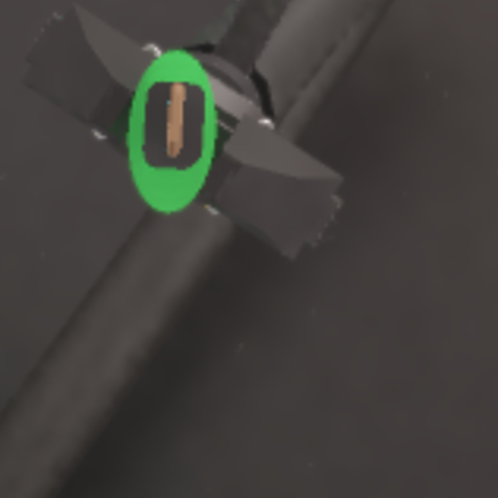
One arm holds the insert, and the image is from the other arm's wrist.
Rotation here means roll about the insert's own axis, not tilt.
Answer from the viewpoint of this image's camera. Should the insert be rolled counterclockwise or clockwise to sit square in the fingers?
Clockwise
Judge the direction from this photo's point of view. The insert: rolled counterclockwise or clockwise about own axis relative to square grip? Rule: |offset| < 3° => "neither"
Counterclockwise
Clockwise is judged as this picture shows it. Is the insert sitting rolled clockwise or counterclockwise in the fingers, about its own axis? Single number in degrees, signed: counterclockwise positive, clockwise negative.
29.4
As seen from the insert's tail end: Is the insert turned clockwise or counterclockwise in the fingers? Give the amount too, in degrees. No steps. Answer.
29.4° clockwise
